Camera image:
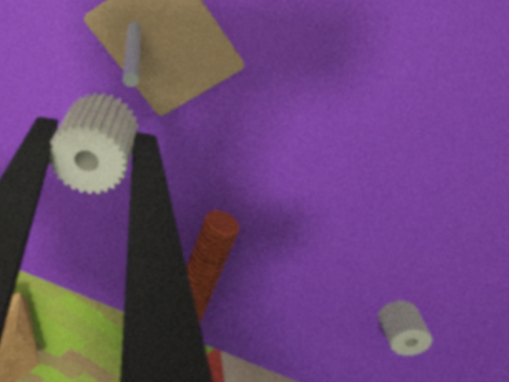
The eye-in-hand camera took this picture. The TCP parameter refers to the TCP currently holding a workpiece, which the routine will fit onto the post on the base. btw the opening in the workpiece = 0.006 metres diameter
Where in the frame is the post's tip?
(130,79)
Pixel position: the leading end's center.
(102,125)
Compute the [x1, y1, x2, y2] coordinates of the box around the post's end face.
[122, 72, 139, 86]
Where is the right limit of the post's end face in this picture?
(138,80)
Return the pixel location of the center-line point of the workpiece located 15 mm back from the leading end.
(88,156)
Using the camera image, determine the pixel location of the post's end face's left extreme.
(122,78)
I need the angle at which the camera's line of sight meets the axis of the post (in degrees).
27 degrees
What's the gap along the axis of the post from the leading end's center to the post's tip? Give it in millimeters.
31.1 mm
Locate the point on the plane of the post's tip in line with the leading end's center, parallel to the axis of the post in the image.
(109,73)
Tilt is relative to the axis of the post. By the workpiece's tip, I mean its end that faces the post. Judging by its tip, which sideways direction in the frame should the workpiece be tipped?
Left
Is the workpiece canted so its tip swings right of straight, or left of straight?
Right
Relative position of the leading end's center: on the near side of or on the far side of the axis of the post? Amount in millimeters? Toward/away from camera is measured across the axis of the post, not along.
near side, 1.3 mm
